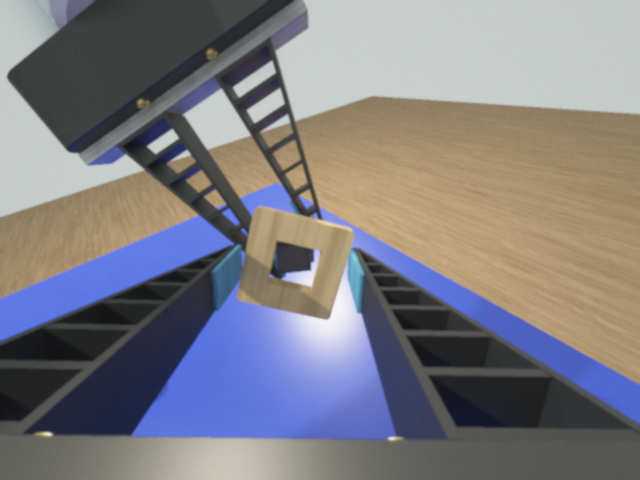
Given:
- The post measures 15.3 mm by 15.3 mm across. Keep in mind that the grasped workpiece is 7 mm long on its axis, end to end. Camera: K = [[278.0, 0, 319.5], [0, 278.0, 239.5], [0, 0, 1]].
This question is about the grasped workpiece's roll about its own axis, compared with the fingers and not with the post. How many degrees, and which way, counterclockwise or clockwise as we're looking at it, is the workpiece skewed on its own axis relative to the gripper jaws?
13 degrees clockwise
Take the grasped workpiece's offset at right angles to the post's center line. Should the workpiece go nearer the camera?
Yes
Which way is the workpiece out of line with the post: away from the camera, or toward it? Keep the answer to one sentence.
It is out of line away from the camera.
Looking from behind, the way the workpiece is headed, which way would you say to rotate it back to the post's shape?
Counterclockwise.
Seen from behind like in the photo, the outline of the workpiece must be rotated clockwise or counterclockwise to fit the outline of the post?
counterclockwise
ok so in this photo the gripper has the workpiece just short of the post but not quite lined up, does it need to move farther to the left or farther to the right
farther to the left
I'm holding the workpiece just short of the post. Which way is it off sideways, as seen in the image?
Right.
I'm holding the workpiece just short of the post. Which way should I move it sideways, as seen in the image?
Left.
